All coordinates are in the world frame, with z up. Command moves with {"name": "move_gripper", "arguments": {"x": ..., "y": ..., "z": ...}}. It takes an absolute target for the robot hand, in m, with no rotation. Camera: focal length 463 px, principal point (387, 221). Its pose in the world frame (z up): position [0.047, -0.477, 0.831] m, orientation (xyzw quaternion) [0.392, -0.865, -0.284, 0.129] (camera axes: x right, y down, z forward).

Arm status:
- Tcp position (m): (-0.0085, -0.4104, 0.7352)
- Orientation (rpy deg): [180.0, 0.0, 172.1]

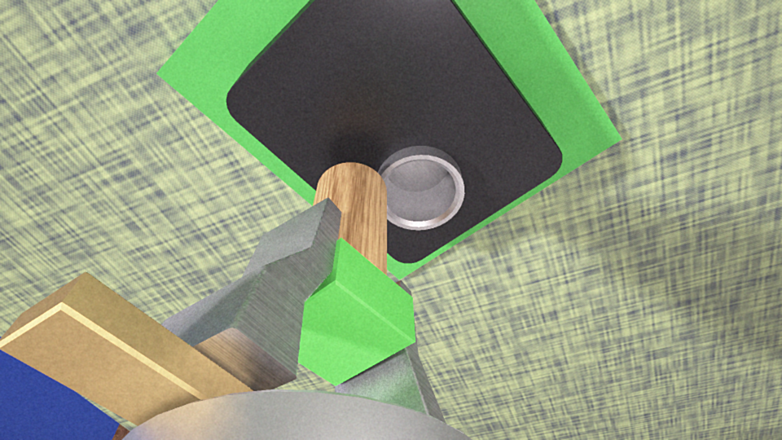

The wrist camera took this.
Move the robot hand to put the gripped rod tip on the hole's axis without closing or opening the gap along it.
{"name": "move_gripper", "arguments": {"x": -0.0275, "y": -0.4249, "z": 0.7352}}
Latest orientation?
[180.0, 0.0, 172.1]
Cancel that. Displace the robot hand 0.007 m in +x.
{"name": "move_gripper", "arguments": {"x": -0.0015, "y": -0.4104, "z": 0.7352}}
